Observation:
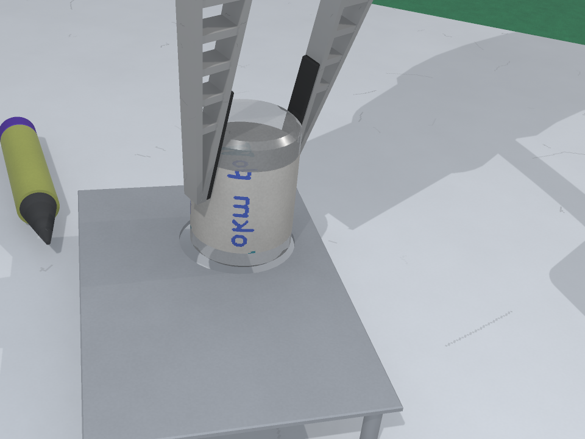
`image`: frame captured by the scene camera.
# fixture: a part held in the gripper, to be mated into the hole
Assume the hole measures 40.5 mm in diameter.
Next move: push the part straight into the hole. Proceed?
Yes. It's lined up and straight, so push it straight in.
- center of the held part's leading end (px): (240, 240)
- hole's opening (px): (237, 238)
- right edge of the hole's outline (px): (294, 242)
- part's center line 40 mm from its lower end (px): (246, 137)
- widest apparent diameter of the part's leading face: 88 px
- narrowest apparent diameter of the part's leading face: 50 px
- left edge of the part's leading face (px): (195, 238)
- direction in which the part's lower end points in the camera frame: [-0.09, 0.84, 0.54]
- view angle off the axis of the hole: 55.5 deg
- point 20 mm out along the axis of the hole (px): (240, 189)
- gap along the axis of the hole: 0 mm
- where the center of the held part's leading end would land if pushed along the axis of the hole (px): (240, 241)
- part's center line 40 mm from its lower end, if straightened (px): (246, 137)
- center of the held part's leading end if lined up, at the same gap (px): (237, 238)
